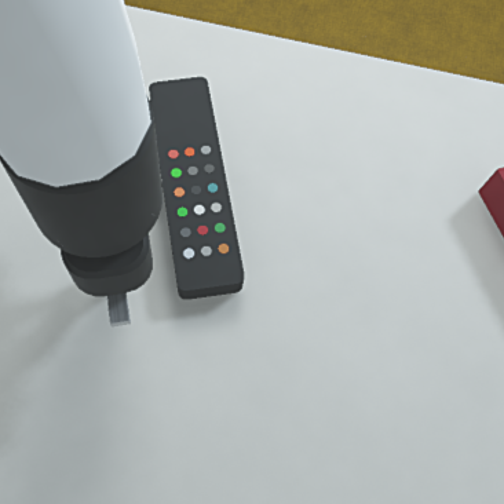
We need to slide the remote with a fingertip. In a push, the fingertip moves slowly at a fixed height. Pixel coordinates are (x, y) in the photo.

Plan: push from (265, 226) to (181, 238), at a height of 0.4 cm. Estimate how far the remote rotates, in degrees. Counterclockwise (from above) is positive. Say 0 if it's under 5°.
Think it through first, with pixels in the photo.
In the photo, it goes mostly left.
The center of mass is at (193, 182).
The push's line passes below the center of mass.
Pushing left, below the center of mass, turns it clockwise.
Answer: -28
